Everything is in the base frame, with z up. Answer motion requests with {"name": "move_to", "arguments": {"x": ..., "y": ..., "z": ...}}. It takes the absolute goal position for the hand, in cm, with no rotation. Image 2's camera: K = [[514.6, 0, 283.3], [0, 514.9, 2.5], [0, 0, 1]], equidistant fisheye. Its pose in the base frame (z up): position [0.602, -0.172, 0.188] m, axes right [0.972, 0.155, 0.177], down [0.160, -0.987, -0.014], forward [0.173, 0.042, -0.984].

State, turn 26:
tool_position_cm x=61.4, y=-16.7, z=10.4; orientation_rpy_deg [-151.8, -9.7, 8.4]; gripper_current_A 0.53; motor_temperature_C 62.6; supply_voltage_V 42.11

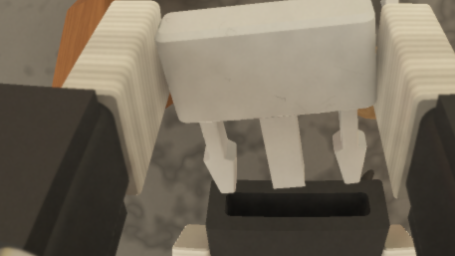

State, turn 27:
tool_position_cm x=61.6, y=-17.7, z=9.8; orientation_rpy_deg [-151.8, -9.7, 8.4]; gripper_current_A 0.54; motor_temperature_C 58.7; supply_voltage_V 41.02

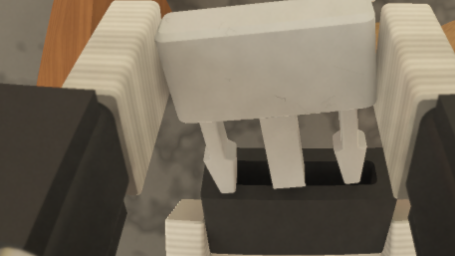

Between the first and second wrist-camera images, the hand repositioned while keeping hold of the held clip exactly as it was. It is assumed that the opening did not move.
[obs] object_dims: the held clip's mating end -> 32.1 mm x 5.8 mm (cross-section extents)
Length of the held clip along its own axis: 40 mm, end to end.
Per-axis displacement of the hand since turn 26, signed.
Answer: x=0.2, y=-1.0, z=-0.6
